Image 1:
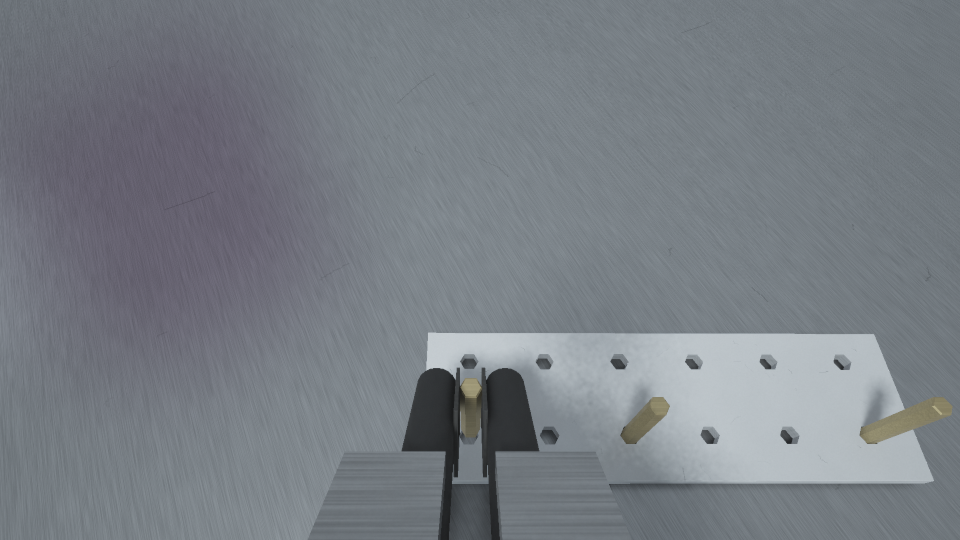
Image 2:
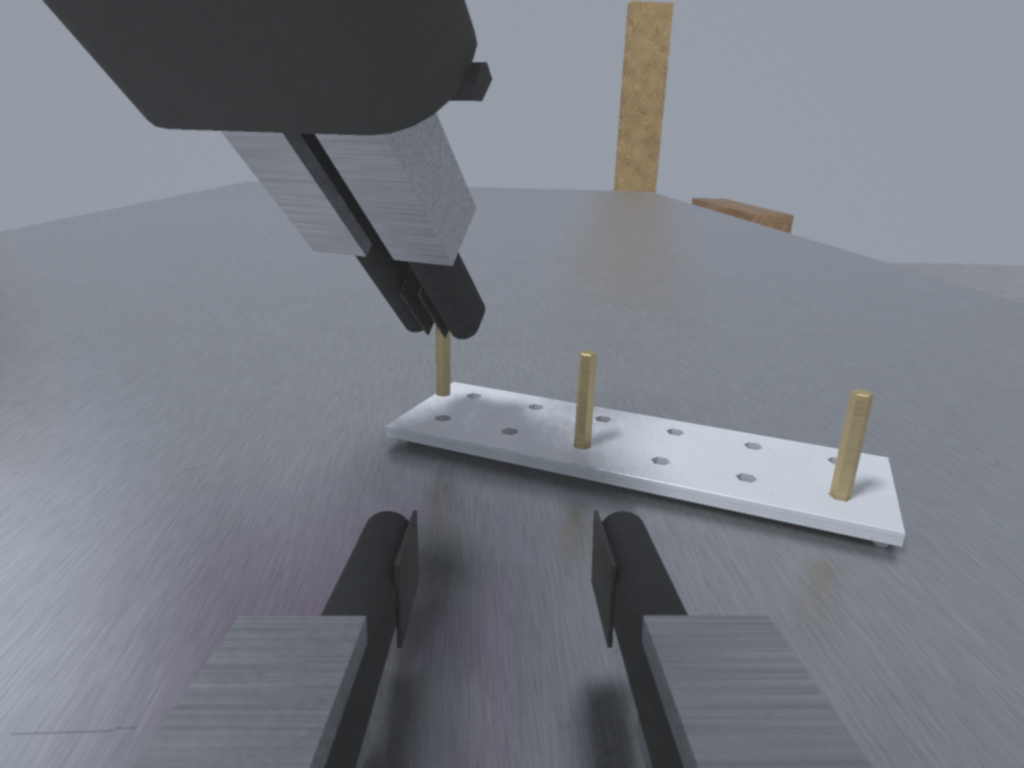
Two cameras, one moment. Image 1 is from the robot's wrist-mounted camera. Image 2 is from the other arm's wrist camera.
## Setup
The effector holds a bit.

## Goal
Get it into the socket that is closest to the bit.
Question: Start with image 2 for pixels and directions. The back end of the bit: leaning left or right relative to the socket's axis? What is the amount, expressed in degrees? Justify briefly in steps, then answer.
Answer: Lower end at [443, 394]
20 mm back along its center line: [442, 351]
If it were straight, that would be at [442, 351]
The difference has a component of 0.0 px left
At about 2.31 px/mm, that's 0.0 / 2.31 = 0.0 mm
Its back end leans asin(0.0 / 20) = 0° that way
Answer: 0°
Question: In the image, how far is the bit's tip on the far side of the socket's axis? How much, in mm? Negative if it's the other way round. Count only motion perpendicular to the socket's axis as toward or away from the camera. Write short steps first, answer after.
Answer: Image 2: lower end at [443, 394], socket at [442, 418]
Image 1: lower end at [470, 429], socket at [468, 435]
Let g be the gap along the axis, d the offset away from image 2's camera, and s the offset to the right in image 2
s ≈ 0.3 mm
In image 2 it looks 10.6 mm out along the axis: 0.92 g + 0.39 d = 10.6
In image 1 it looks 2.2 mm out along the axis: 0.24 g + 0.86 d + 0.45 s = 2.2
Solving: g = 11.9 mm, d = -0.9 mm
Answer: -0.9
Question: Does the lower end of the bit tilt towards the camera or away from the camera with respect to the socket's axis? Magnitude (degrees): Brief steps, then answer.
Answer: Lower end at [443, 394]
20 mm back along its center line: [442, 351]
If it were straight, that would be at [442, 351]
The difference has a component of 0.0 px away from the camera
At about 0.68 px/mm, that's 0.0 / 0.68 = 0.0 mm
Its back end leans asin(0.0 / 20) = 0° that way
Answer: 0°
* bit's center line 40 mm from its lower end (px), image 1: [470, 397]
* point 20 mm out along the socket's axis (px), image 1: [468, 422]
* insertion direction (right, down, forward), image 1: [-0.02, 0.51, 0.86]
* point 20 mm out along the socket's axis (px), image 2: [442, 376]
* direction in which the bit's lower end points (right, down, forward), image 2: [-0.03, 0.94, 0.35]
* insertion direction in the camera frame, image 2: [-0.03, 0.94, 0.35]
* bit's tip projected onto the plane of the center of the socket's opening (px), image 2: [443, 419]
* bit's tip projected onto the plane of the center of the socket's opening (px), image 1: [470, 437]
